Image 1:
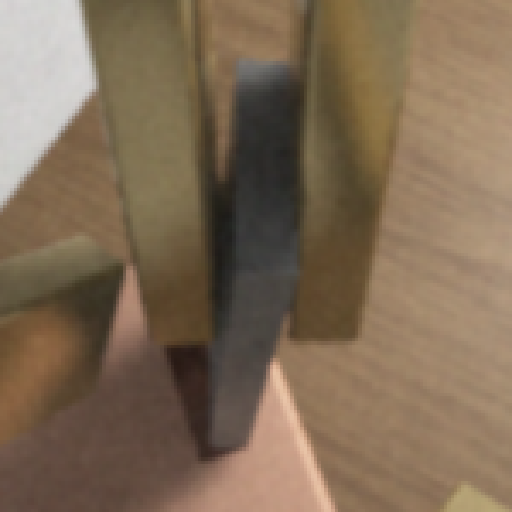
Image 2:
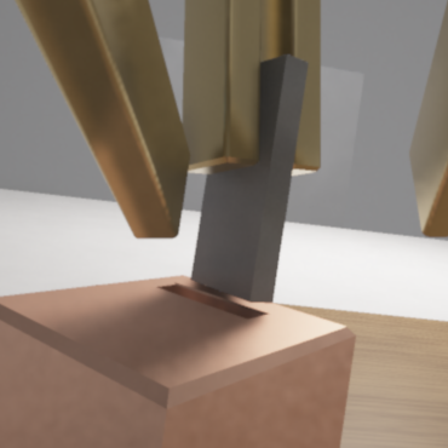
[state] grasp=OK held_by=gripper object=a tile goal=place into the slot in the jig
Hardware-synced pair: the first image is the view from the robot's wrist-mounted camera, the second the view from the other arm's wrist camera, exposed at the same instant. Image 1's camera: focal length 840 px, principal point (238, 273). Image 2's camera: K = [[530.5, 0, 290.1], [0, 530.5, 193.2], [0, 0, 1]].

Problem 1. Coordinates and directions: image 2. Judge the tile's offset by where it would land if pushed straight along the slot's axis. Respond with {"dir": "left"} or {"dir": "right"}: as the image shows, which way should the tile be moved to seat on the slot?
{"dir": "left"}

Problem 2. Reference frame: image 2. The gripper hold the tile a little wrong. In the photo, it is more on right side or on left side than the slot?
Right side

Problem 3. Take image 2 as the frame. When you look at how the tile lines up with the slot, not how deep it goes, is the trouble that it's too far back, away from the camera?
Yes

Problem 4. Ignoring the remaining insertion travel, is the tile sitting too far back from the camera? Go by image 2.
Yes.

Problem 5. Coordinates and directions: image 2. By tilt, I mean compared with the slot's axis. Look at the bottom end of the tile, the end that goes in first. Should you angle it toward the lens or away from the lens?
away

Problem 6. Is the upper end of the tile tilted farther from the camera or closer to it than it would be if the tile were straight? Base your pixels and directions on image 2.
farther
